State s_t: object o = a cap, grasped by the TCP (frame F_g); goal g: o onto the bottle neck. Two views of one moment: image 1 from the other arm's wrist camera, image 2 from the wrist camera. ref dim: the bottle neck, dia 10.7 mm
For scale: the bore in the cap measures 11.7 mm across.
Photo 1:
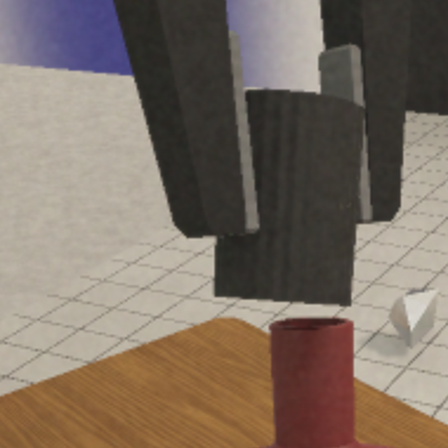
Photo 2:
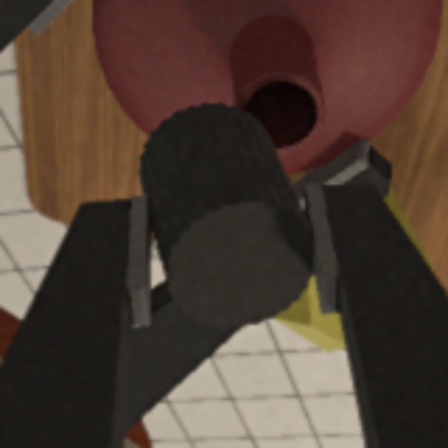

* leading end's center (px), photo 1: (282,301)
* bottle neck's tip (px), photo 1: (311,322)
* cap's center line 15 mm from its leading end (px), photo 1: (290,162)
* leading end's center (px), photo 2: (206,164)
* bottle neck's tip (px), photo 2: (280,115)
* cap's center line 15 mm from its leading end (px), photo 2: (231,236)
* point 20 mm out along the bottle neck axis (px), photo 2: (294,212)
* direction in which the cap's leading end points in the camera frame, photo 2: [-0.19, -0.63, 0.75]
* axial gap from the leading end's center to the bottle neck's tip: 3.7 mm
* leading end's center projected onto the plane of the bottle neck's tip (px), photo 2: (205,148)
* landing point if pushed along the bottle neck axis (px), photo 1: (283,333)

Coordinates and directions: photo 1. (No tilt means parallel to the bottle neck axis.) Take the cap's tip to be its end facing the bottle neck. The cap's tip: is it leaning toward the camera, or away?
toward

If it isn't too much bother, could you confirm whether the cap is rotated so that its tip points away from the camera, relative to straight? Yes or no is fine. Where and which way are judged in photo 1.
No

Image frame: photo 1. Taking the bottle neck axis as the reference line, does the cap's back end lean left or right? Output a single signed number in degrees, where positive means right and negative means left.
6

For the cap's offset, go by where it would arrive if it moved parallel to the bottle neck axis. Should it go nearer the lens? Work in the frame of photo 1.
No
